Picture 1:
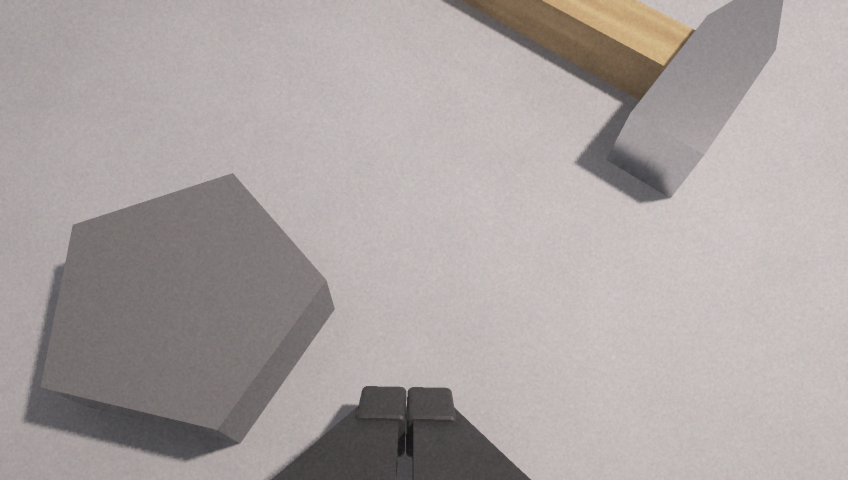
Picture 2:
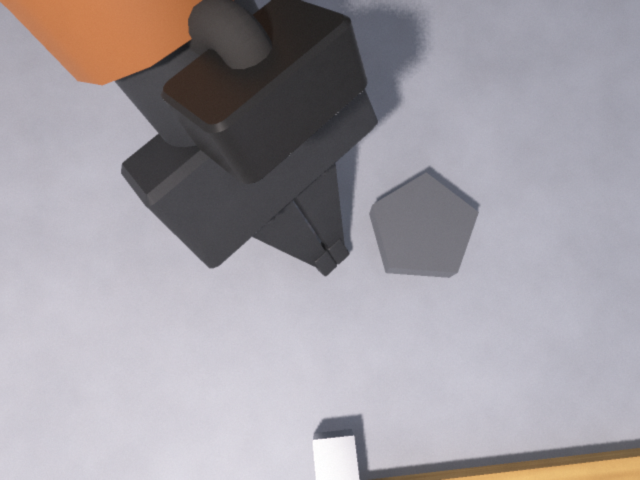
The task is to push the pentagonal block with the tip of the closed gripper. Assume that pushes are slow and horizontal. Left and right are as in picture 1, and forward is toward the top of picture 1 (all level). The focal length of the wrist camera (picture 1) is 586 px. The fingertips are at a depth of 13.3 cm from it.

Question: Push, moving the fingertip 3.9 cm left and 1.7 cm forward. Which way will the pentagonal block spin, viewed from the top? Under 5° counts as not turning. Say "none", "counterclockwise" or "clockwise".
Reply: none

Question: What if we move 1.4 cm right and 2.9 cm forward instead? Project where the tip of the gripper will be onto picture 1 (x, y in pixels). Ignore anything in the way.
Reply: (465, 289)
